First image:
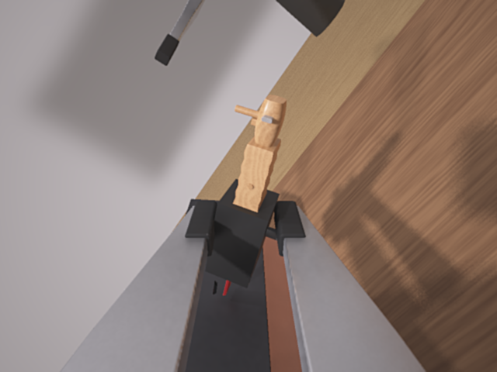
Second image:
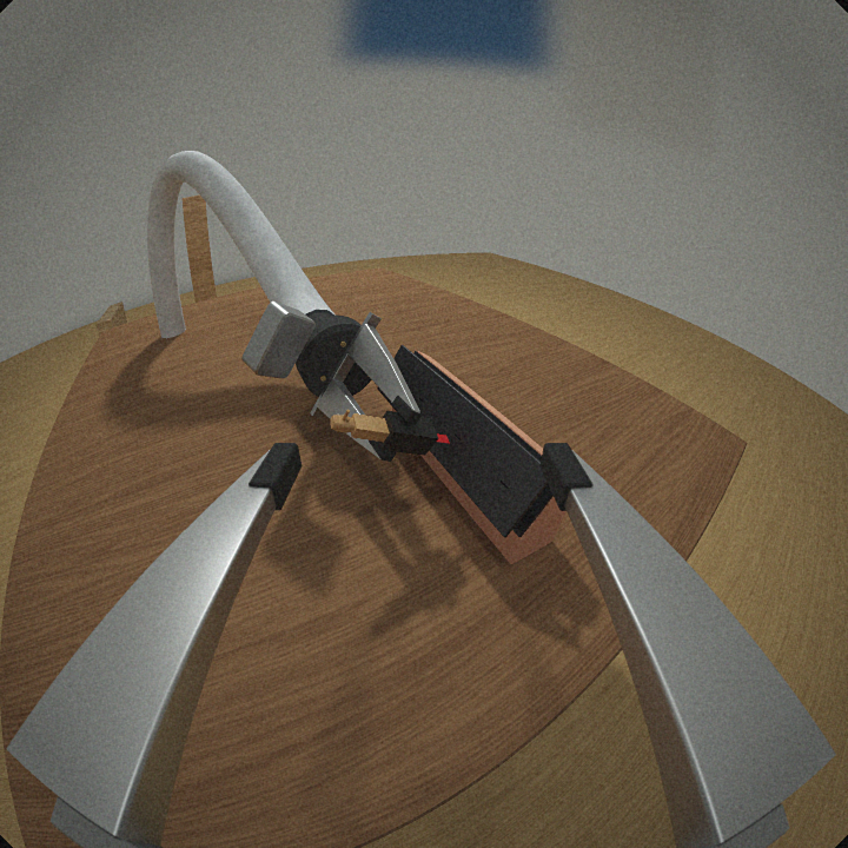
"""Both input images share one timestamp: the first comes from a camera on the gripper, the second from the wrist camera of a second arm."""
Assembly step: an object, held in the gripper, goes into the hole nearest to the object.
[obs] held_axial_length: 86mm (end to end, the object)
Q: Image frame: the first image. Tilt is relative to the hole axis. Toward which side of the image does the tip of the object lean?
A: Left
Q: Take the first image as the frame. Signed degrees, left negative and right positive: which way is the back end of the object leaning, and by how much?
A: +8°
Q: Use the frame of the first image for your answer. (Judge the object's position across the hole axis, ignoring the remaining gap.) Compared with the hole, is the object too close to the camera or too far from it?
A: Too close
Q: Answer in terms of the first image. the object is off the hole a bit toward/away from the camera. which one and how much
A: toward, 3.8 mm
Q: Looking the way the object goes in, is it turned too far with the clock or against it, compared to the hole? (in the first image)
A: With it
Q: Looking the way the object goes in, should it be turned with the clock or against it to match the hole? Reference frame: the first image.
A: Against it
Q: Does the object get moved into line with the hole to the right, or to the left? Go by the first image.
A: left
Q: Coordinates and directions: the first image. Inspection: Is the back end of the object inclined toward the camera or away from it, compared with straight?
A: The back end is inclined 4° toward the camera.
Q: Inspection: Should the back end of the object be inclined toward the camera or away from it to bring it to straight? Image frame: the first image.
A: The back end should be inclined 4° away from the camera.
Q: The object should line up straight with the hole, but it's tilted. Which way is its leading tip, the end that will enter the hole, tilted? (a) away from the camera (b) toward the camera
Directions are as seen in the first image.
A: a
